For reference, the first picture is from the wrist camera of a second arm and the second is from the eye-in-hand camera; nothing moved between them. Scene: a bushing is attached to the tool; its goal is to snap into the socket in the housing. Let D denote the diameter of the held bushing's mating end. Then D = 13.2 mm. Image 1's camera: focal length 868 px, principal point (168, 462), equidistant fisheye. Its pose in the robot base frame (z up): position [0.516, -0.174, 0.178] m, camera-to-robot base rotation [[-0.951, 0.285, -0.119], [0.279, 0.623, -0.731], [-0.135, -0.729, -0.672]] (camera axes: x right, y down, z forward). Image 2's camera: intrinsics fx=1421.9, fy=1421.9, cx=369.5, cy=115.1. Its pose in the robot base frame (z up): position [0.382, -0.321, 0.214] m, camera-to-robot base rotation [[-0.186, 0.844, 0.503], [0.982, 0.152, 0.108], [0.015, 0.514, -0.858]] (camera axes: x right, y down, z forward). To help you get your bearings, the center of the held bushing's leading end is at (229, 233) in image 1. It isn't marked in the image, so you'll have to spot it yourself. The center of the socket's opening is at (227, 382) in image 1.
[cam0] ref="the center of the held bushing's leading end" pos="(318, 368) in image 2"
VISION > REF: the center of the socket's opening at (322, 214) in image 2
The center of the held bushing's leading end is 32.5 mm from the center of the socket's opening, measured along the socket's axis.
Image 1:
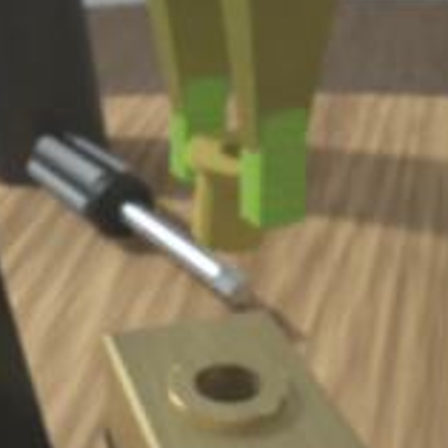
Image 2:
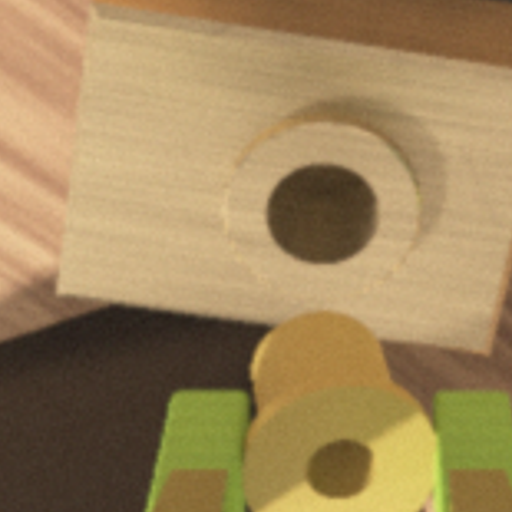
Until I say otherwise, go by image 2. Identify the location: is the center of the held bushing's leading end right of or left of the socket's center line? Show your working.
Leading end at (318, 368), socket at (322, 214)
Gap along the axis ≈ 32.5 mm
Pushed straight in, it lands at (316, 217)
Its miss has a component of 6.1 px left
Scale that way ≈ 8.25 px/mm
Offset = 6.1 / 8.25 = 0.7 mm
=> Left
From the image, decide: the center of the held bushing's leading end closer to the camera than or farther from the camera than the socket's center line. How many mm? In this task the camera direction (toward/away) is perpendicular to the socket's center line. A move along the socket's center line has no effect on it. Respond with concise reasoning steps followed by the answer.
Image 2: leading end at (318, 368), socket at (322, 214)
Image 1: leading end at (229, 233), socket at (227, 382)
Let g be the gap along the axis, d the offset away from image 2's camera, and s the offset to the right in image 2
s ≈ -0.7 mm
In image 2 it looks 15.3 mm out along the axis: 0.46 g + 0.89 d = 15.3
In image 1 it looks 26.8 mm out along the axis: 0.82 g - 0.3 d - 0.49 s = 26.8
Solving: g = 32.4 mm, d = 0.4 mm
=> Farther, 0.4 mm
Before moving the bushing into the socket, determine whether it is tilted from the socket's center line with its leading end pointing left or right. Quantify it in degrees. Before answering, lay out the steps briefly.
Leading end at (318, 368)
10 mm back along its center line: (331, 426)
If it were straight, that would be at (319, 427)
The difference has a component of 12.8 px right
At about 10.66 px/mm, that's 12.8 / 10.66 = 1.2 mm
Its tail end leans asin(1.2 / 10) = 7° that way, so its leading end points left
=> Left, 7 deg
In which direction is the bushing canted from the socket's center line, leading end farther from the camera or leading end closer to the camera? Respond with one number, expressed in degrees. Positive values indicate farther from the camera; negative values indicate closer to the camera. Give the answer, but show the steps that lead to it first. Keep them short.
Leading end at (318, 368)
10 mm back along its center line: (331, 426)
If it were straight, that would be at (319, 427)
The difference has a component of 0.7 px closer to the camera
At about 8.85 px/mm, that's 0.7 / 8.85 = 0.1 mm
Its tail end leans asin(0.1 / 10) = 1° that way, so its leading end points farther from the camera
=> 1
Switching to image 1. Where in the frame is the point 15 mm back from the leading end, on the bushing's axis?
(237, 159)
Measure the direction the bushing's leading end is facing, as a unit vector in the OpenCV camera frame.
[-0.05, 0.69, 0.72]
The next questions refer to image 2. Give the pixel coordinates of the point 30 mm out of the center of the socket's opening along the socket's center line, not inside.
(325, 350)
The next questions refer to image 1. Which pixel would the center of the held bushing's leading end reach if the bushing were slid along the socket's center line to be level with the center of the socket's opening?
(224, 381)
